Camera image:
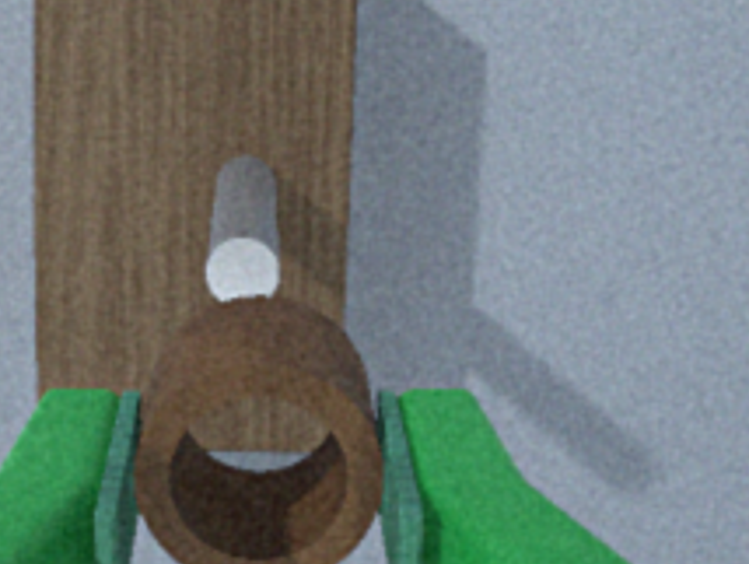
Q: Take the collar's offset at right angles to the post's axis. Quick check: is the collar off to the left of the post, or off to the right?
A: It's off to the right.
